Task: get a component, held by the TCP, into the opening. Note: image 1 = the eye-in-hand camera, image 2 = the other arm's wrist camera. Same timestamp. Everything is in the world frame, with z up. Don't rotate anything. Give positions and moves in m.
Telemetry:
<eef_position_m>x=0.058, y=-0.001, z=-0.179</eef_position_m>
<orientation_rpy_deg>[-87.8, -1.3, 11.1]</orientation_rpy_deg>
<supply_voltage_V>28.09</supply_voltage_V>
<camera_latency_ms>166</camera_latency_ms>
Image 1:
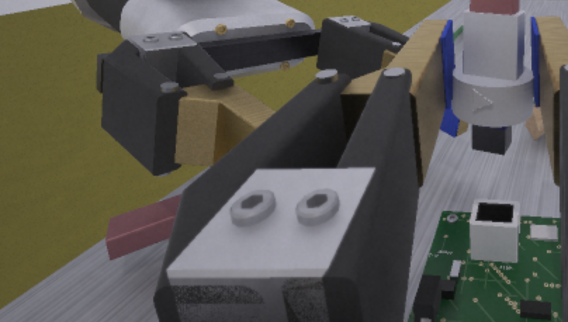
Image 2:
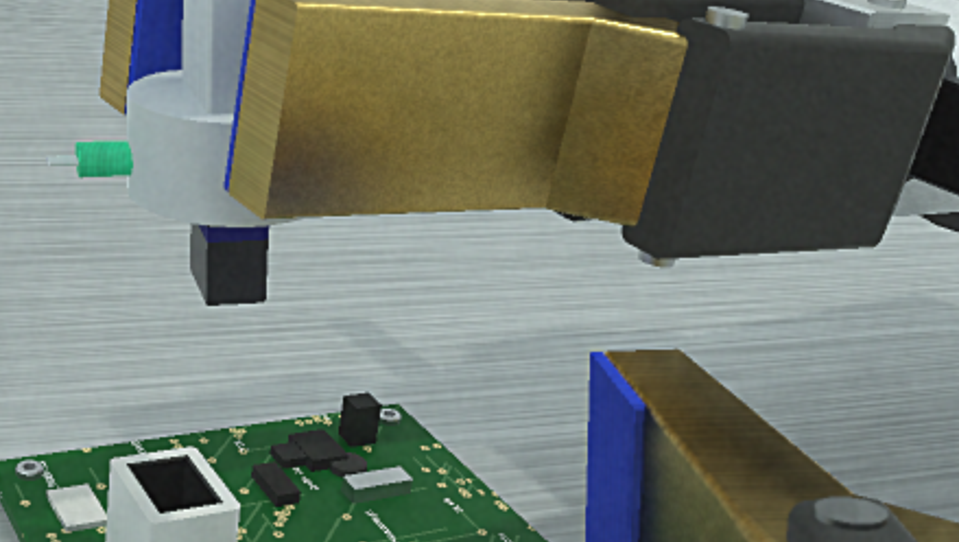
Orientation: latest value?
[-87.8, -1.3, 11.1]
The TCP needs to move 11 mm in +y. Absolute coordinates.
x=0.058, y=0.010, z=-0.179
